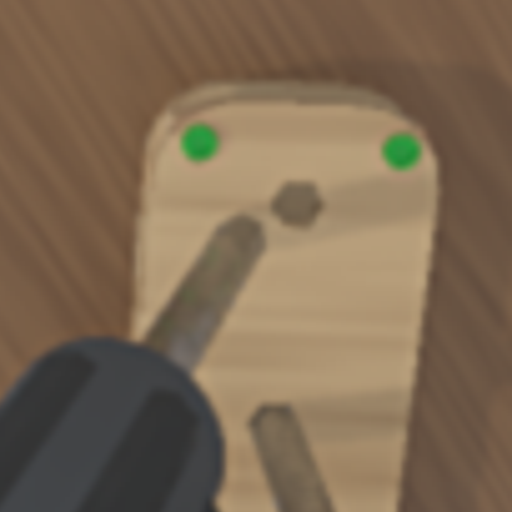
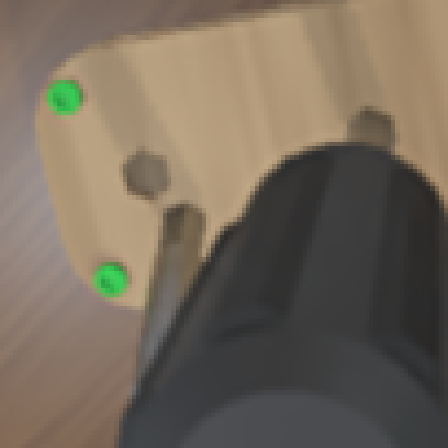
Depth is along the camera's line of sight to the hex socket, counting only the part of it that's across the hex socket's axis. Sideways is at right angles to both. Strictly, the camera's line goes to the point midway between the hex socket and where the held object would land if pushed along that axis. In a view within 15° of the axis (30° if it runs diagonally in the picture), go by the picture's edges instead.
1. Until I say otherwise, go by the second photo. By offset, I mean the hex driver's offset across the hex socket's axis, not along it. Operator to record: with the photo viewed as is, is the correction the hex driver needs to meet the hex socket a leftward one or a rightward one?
Leftward

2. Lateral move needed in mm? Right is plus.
-5.2 mm

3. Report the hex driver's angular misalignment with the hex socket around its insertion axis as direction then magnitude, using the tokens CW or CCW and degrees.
CW 20

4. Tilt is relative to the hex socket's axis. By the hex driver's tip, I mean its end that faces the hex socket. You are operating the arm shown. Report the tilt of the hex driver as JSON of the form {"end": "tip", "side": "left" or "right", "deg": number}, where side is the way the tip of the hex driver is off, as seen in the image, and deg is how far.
{"end": "tip", "side": "left", "deg": 3}

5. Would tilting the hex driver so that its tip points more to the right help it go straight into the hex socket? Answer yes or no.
yes

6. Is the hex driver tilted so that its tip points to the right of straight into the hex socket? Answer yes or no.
no

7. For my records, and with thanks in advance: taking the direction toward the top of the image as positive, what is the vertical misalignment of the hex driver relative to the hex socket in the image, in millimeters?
-5.9 mm

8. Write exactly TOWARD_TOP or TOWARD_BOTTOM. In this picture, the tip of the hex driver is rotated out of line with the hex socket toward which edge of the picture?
TOWARD_TOP
